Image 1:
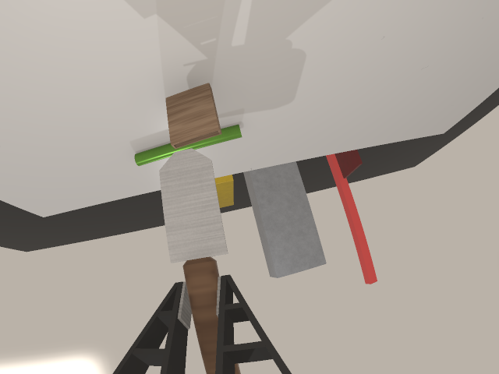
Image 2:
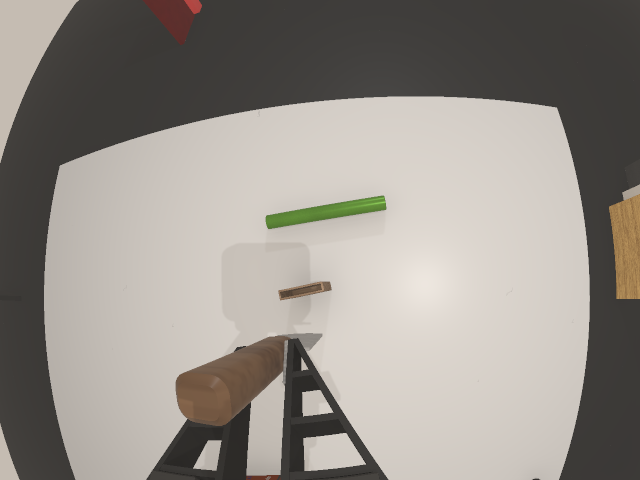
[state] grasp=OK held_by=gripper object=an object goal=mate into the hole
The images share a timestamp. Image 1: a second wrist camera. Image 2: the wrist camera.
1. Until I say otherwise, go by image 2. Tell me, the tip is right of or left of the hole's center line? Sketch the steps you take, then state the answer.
Tip at (302, 333), hole at (300, 291)
Gap along the axis ≈ 18.8 mm
Pushed straight in, it lands at (309, 329)
Its miss has a component of 8.8 px right
Scale that way ≈ 1.48 px/mm
Offset = 8.8 / 1.48 = 5.9 mm
So: Right

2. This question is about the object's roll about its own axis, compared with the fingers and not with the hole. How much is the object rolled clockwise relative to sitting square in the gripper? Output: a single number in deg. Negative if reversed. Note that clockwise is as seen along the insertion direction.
8

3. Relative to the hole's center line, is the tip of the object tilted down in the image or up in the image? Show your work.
Tip at (302, 333)
50 mm back along its center line: (280, 349)
If it were straight, that would be at (275, 352)
The difference has a component of 3.6 px up in the image
At about 2.21 px/mm, that's 3.6 / 2.21 = 1.6 mm
Its rear end leans asin(1.6 / 50) = 2° that way, so its tip points down in the image
So: Down

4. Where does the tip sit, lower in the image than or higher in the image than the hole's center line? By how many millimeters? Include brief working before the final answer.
Tip at (302, 333), hole at (300, 291)
Gap along the axis ≈ 18.8 mm
Pushed straight in, it lands at (309, 329)
Its miss has a component of 38.1 px down in the image
Scale that way ≈ 1.5 px/mm
Offset = 38.1 / 1.5 = 25.4 mm
So: 25.4 mm lower

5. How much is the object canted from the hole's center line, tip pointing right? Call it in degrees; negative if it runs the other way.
-2

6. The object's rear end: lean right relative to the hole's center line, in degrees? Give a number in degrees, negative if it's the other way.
2

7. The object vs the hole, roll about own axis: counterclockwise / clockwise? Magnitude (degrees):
8 degrees clockwise

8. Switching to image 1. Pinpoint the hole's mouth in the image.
(196, 139)

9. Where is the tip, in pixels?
(183, 150)

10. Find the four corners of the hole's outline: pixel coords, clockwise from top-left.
(173, 145), (217, 130), (219, 133), (176, 148)

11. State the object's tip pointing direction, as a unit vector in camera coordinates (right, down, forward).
[-0.19, -0.94, 0.27]

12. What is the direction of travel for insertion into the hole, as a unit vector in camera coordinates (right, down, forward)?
[-0.24, -0.93, 0.29]

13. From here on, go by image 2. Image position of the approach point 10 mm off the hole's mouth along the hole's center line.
(296, 291)

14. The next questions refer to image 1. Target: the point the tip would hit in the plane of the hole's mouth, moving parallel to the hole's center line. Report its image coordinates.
(178, 118)

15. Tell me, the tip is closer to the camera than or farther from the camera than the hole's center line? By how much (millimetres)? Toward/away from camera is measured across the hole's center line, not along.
24.8 mm closer
